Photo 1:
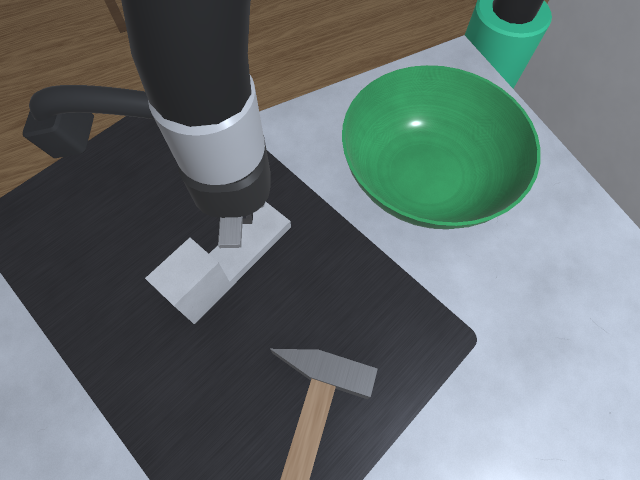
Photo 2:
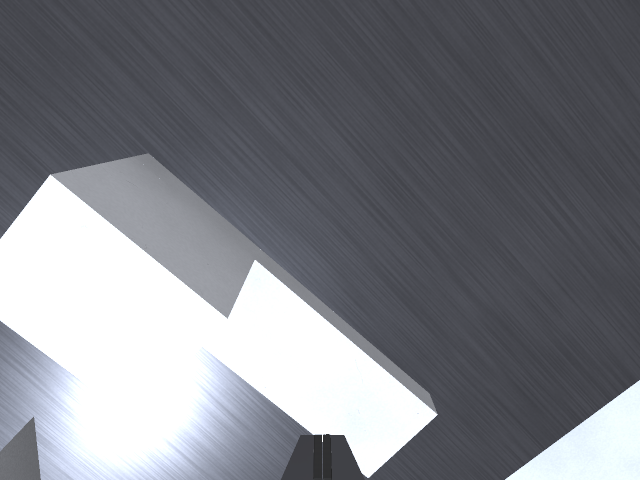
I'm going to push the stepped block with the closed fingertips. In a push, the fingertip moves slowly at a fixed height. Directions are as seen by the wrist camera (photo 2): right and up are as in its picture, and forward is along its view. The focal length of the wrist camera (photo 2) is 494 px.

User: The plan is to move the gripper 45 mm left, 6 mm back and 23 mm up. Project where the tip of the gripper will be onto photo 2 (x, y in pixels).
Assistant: [130, 373]

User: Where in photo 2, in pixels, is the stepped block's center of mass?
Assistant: [197, 297]

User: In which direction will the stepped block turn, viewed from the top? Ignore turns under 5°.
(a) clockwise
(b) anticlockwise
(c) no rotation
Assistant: a

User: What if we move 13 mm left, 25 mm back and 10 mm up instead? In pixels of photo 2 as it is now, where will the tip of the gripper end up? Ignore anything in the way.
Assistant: [259, 465]

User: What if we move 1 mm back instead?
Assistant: [322, 459]

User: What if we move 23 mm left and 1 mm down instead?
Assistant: [231, 461]

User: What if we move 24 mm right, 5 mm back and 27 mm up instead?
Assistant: [421, 354]

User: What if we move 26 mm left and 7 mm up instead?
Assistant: [218, 429]

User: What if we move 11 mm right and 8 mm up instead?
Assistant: [368, 425]
